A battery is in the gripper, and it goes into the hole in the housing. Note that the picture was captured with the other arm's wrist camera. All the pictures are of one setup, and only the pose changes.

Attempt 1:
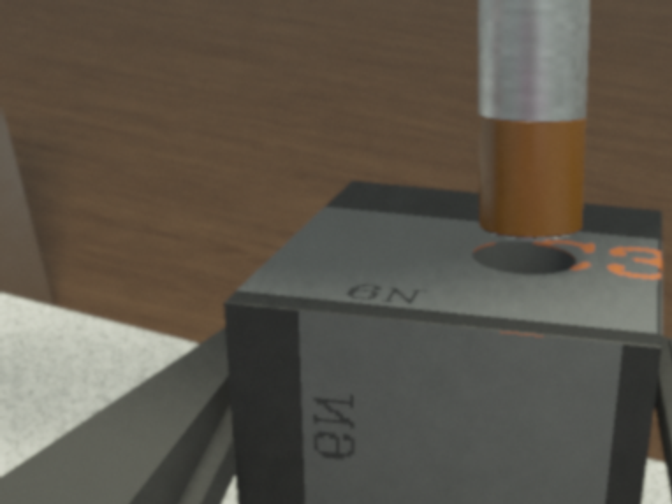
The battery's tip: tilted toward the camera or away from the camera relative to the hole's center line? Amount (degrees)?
toward, 5°
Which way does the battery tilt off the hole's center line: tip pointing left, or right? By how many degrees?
right, 3°
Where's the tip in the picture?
(530, 229)
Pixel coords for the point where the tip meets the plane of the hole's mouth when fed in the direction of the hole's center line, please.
(528, 263)
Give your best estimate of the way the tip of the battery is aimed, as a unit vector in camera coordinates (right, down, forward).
[-0.03, 0.93, 0.38]

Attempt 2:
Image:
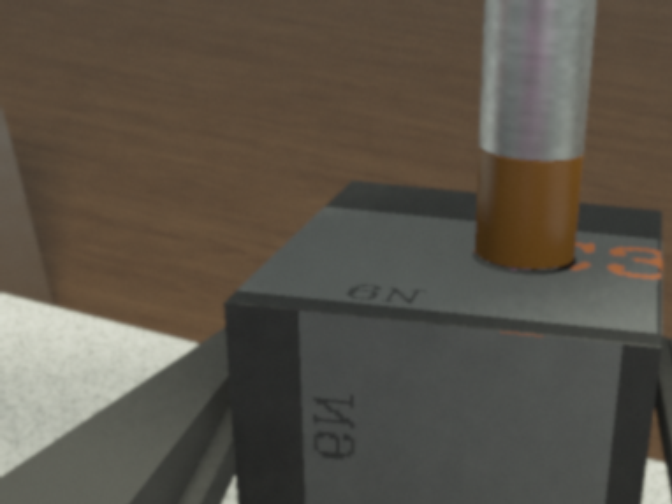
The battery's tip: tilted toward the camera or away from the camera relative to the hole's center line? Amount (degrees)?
0°
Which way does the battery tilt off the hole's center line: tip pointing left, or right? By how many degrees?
0°
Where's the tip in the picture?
(524, 255)
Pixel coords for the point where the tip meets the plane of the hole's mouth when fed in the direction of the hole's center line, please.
(524, 257)
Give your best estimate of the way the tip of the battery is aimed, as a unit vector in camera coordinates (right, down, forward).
[-0.08, 0.89, 0.45]

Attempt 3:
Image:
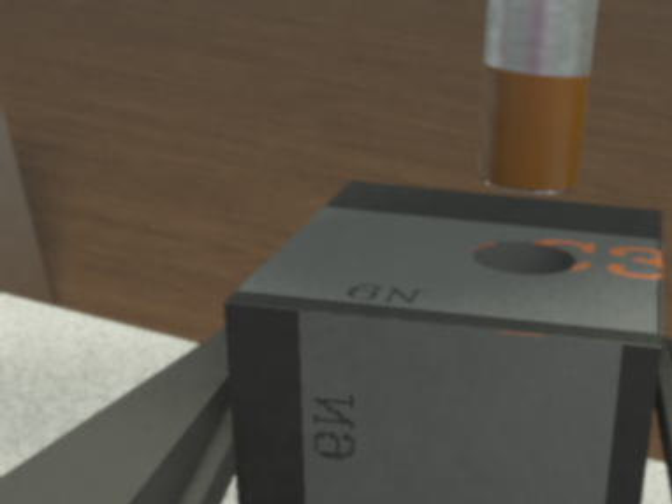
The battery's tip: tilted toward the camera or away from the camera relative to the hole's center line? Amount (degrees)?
toward, 1°
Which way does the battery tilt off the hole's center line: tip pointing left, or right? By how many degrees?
left, 2°
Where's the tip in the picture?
(526, 180)
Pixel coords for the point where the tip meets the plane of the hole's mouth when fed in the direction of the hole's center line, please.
(521, 252)
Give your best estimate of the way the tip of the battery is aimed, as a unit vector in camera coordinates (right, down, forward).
[-0.11, 0.89, 0.44]
